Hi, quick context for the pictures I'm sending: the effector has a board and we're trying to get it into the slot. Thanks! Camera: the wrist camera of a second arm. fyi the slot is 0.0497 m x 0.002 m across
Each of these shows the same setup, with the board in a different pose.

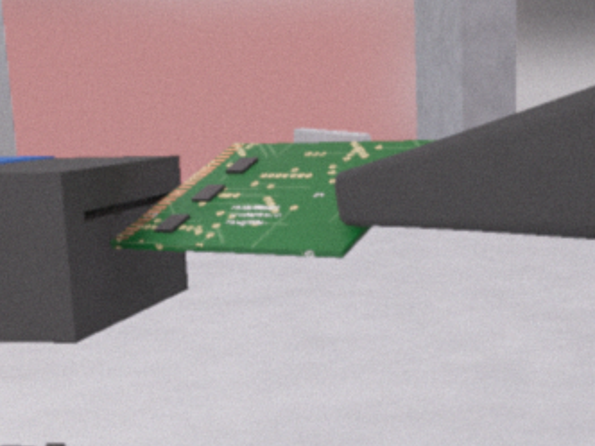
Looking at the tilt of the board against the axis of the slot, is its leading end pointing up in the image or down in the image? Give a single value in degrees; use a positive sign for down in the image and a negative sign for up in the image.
-1
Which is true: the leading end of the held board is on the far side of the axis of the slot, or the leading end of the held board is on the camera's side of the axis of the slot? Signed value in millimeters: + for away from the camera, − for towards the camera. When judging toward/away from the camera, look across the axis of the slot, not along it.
6
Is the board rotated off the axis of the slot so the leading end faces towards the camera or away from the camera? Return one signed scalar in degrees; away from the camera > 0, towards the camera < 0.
20
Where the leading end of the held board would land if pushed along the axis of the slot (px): (141, 193)
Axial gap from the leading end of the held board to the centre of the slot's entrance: 8 mm

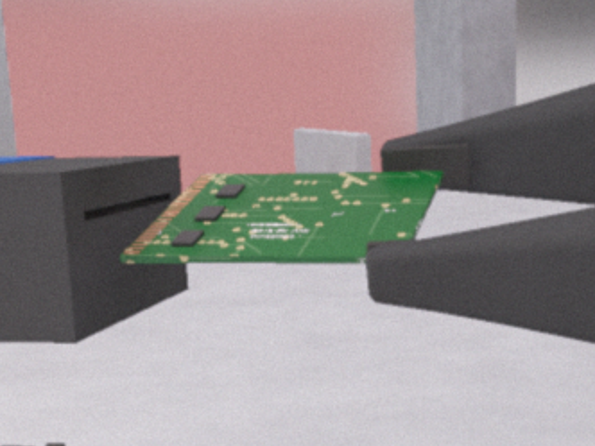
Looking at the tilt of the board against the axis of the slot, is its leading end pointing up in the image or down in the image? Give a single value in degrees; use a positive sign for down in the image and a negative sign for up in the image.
0
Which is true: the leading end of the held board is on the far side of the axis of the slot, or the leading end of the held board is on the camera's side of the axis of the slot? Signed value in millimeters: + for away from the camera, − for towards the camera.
-1
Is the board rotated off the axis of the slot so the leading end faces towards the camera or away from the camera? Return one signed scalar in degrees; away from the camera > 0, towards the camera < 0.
3
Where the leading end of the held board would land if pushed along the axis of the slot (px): (130, 215)
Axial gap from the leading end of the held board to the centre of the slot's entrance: 8 mm

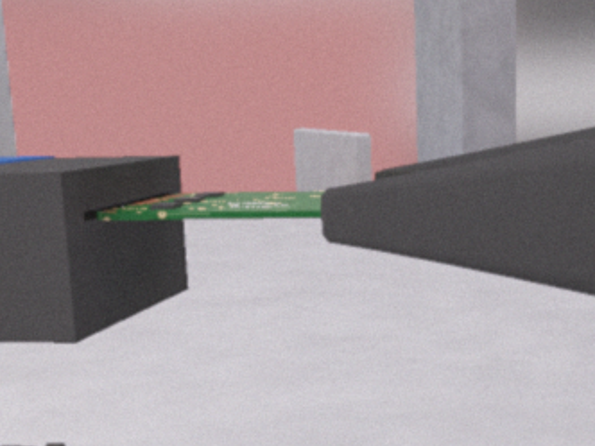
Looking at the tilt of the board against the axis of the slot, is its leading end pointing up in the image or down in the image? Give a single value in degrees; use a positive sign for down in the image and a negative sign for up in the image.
0
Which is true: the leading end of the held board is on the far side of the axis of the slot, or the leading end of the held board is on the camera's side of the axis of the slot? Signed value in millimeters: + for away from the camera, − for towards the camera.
0
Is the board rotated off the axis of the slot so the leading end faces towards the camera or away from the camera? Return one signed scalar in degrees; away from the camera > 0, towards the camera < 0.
0
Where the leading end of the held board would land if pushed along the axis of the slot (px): (132, 205)
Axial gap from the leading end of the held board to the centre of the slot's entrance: 3 mm

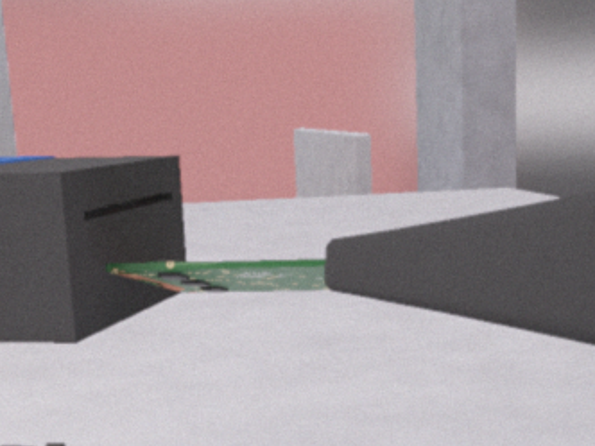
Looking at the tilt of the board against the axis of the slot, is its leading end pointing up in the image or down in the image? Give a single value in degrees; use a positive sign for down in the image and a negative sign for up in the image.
1
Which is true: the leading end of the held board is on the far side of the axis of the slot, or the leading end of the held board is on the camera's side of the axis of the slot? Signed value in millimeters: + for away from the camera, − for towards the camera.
4
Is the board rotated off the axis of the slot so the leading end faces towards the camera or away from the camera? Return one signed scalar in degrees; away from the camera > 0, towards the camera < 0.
-1
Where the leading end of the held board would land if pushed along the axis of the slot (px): (141, 279)
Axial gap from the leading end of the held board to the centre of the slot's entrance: 2 mm

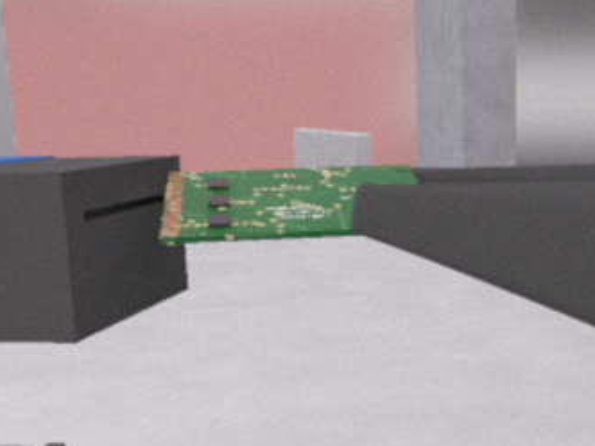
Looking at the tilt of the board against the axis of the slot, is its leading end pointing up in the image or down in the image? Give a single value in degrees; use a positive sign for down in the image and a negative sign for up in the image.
2
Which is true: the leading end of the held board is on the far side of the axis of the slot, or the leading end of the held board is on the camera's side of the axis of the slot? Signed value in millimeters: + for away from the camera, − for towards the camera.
0
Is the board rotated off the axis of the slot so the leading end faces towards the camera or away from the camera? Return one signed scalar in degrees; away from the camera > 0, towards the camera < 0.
-19
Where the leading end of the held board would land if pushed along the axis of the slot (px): (132, 205)
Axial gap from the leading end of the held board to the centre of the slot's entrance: 8 mm

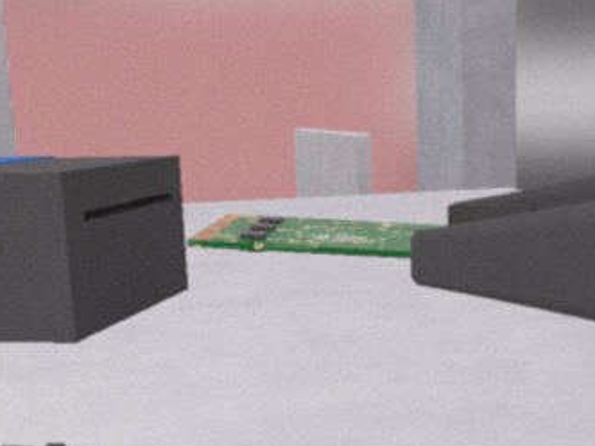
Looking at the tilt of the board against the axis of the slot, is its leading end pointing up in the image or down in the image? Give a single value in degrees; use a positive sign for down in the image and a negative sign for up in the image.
-3
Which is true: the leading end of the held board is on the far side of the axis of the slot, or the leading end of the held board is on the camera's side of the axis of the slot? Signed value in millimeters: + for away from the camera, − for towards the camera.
-6
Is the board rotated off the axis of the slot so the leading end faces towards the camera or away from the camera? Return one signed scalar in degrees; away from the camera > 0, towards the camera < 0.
-9
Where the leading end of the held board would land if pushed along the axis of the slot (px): (123, 229)
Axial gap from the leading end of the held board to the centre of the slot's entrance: 21 mm

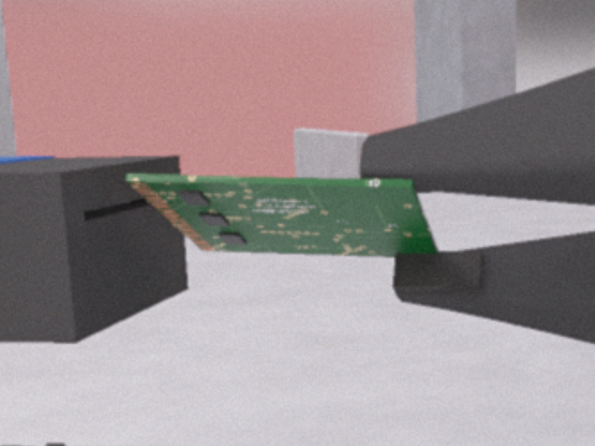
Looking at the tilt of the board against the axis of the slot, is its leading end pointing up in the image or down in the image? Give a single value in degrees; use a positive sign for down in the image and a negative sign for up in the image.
-2
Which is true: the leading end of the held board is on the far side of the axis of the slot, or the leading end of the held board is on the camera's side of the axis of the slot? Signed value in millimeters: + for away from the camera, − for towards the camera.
2
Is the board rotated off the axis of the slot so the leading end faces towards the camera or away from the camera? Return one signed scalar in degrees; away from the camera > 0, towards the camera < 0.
0
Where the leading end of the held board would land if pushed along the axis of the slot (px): (135, 216)
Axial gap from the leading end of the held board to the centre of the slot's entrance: 8 mm

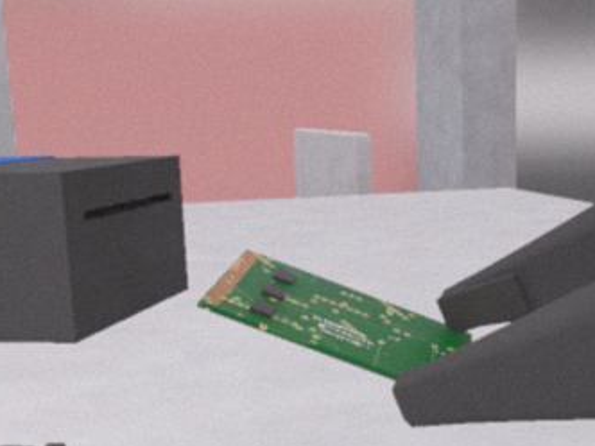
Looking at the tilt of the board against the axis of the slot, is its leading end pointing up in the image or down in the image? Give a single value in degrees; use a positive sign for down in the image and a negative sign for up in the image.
-21
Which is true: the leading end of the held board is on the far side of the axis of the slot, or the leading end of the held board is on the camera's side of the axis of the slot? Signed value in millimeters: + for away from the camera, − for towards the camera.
1
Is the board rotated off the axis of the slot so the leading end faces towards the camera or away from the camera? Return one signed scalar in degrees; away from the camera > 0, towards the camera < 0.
-10
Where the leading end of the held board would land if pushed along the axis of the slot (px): (136, 275)
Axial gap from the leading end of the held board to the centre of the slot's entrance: 21 mm
